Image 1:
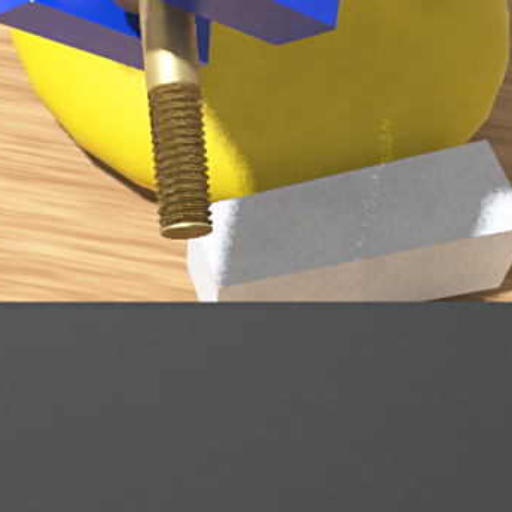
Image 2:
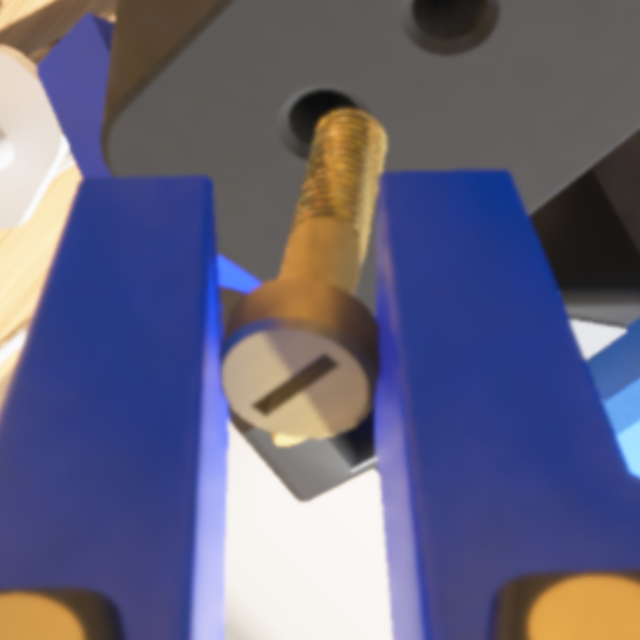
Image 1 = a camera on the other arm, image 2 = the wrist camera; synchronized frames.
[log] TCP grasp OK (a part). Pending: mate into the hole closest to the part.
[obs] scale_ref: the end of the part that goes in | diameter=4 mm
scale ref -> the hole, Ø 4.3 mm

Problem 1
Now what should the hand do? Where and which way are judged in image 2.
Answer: Tilt the part's tail end 9° right and 2° away from the camera, pivoting on its tip. Shift the part 0.15 cm left and 0.27 cm away from the camera. Then push it straight in.
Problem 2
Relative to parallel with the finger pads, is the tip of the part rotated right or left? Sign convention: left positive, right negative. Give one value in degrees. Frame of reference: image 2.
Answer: -10
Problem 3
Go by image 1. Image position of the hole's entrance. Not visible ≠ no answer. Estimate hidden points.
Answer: (144, 306)
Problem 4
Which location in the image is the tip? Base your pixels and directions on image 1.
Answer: (186, 233)
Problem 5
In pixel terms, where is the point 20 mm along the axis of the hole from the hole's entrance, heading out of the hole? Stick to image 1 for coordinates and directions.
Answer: (140, 10)
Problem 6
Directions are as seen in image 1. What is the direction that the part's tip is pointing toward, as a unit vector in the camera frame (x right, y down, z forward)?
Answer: [0.09, 1.00, -0.02]
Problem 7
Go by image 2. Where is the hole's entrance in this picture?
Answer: (324, 125)
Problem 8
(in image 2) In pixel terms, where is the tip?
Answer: (351, 137)
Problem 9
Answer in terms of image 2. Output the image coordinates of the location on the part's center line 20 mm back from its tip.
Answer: (296, 378)
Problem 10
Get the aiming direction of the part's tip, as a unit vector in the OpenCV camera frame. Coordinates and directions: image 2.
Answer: [0.12, -0.68, 0.72]
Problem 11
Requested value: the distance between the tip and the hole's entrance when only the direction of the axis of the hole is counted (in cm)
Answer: 0.51 cm
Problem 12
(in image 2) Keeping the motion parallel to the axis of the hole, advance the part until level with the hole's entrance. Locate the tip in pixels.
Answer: (348, 85)
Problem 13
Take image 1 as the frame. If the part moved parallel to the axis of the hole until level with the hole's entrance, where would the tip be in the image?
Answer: (187, 306)
